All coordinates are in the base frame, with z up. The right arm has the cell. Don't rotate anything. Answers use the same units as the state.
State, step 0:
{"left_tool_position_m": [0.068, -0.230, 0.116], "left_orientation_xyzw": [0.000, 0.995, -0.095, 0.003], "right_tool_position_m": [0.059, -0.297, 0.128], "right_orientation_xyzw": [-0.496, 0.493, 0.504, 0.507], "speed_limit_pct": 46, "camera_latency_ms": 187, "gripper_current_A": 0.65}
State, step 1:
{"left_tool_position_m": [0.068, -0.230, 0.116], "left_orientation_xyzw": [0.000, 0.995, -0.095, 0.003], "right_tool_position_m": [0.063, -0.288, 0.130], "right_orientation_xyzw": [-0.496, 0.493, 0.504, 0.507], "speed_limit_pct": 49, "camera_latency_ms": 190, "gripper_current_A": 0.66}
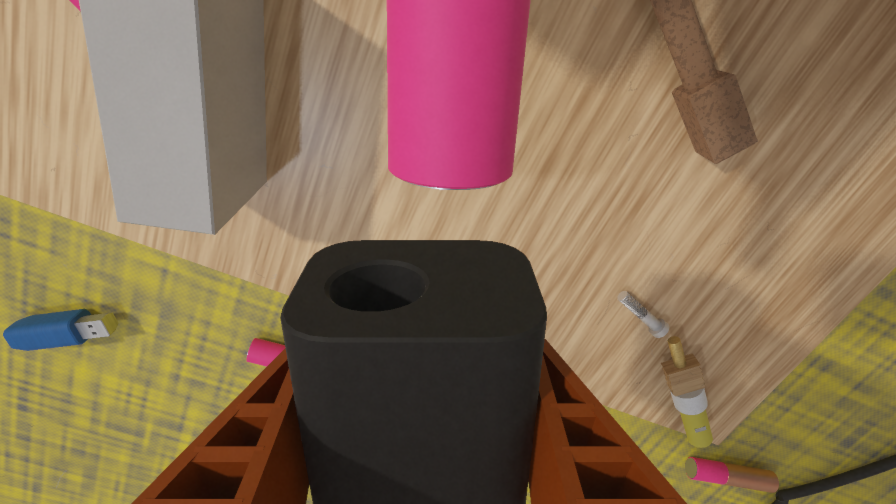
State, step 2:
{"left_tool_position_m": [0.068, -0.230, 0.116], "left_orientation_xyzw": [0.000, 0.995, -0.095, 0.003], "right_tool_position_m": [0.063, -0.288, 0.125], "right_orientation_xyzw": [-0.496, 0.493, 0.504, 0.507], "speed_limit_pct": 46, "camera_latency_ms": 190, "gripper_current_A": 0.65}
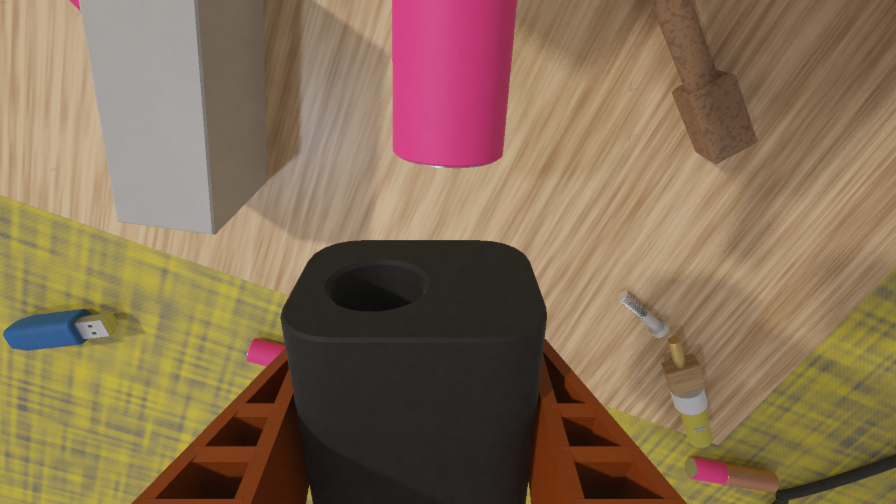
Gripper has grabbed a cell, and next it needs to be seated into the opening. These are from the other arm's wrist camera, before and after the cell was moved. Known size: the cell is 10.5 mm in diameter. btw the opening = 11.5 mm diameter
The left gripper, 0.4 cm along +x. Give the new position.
[0.072, -0.230, 0.116]
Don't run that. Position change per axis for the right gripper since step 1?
[0.000, 0.000, -0.005]
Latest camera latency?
190 ms
